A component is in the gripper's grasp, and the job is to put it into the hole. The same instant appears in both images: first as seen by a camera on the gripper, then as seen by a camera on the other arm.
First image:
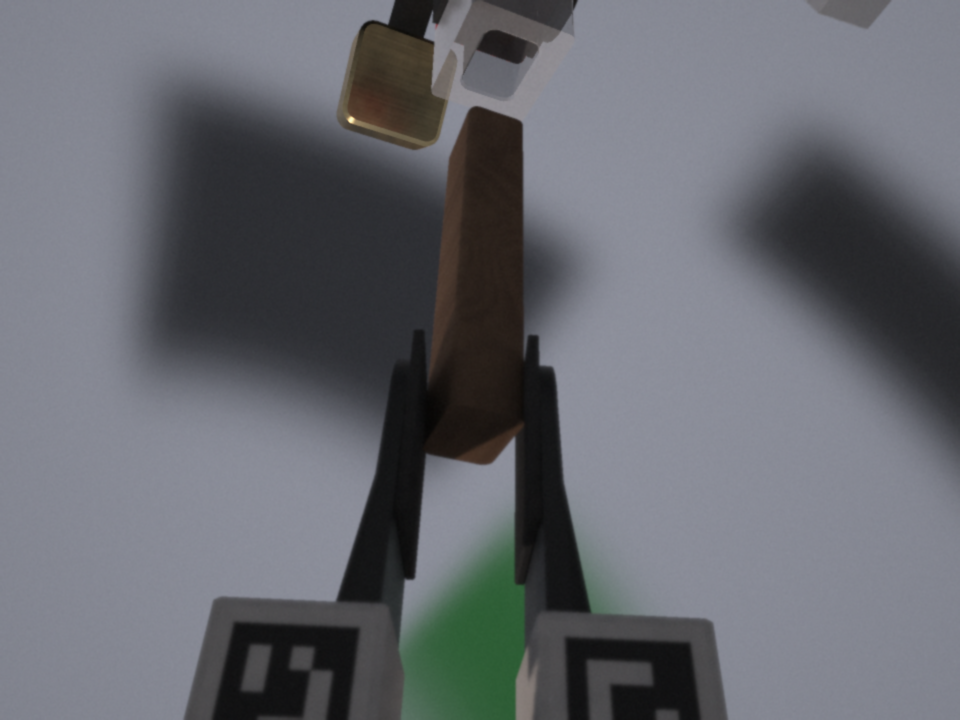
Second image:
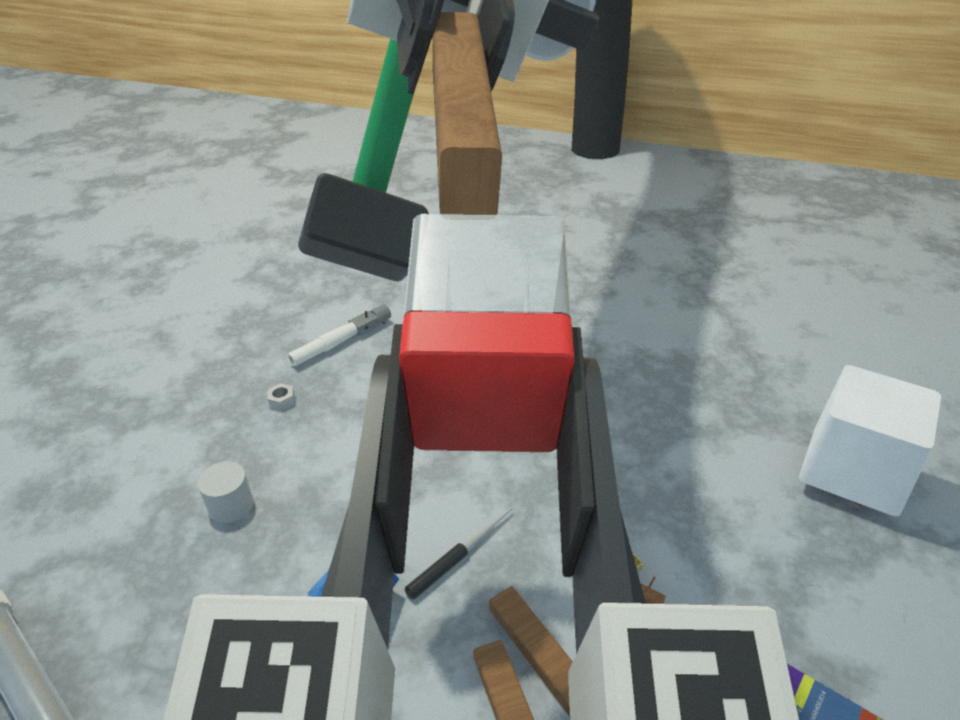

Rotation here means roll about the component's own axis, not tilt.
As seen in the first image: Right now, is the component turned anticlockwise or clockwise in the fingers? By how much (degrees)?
18 degrees clockwise
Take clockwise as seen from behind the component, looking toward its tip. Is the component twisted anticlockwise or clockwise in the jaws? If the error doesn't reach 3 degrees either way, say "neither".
clockwise
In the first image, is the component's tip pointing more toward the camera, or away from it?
away
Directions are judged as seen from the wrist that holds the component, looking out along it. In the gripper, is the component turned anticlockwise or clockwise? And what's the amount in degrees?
18 degrees clockwise
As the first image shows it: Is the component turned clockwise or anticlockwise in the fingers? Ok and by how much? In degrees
18 degrees clockwise
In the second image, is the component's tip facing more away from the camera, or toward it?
toward
